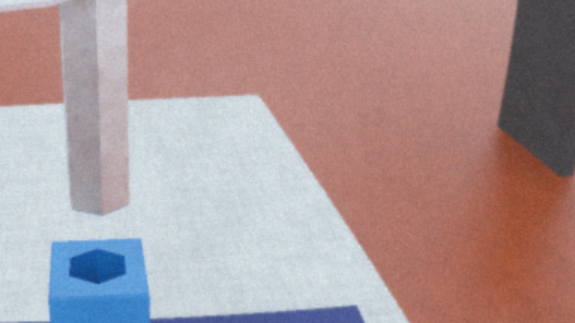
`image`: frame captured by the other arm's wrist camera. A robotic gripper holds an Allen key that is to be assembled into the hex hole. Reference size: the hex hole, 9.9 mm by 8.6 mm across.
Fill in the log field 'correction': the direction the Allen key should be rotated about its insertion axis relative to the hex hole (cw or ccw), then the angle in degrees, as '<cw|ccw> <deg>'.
cw 5
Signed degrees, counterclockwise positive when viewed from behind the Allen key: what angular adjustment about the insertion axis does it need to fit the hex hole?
-5
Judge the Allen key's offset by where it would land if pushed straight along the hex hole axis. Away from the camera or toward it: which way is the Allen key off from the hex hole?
toward
